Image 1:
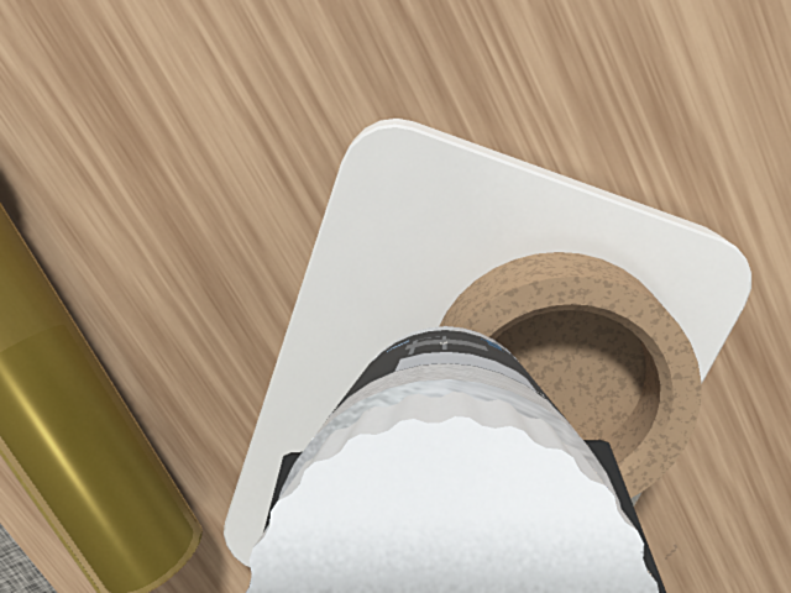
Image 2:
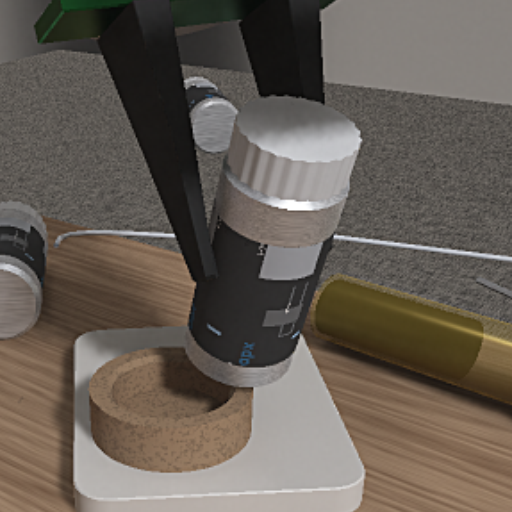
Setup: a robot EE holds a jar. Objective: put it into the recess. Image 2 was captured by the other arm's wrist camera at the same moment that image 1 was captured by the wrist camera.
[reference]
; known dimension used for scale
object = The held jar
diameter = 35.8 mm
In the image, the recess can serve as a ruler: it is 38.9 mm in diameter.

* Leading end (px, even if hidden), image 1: (444, 417)
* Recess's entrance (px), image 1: (564, 404)
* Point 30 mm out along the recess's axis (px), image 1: (598, 492)
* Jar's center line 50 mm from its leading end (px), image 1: (445, 497)
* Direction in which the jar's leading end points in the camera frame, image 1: [0.06, -0.04, 1.00]
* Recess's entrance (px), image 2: (170, 384)
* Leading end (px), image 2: (236, 352)
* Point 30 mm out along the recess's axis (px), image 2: (169, 300)
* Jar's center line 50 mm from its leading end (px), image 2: (270, 229)
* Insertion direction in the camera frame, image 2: [0.04, 0.86, 0.50]
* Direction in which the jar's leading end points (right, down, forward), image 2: [-0.10, 0.69, 0.72]
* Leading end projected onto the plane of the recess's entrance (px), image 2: (236, 369)
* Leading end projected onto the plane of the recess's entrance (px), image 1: (443, 402)
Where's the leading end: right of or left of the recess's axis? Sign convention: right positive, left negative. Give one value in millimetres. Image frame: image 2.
+21.6
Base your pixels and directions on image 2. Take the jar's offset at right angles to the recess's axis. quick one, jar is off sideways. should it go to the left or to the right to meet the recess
to the left
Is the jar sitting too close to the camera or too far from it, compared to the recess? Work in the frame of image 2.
Too far
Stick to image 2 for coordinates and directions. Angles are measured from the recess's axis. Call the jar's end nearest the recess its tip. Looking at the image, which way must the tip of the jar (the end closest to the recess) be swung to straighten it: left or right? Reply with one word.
right
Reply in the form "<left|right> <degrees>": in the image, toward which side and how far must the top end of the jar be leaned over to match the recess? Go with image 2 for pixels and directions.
left 9
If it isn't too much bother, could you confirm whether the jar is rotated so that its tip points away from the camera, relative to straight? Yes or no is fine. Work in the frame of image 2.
Yes
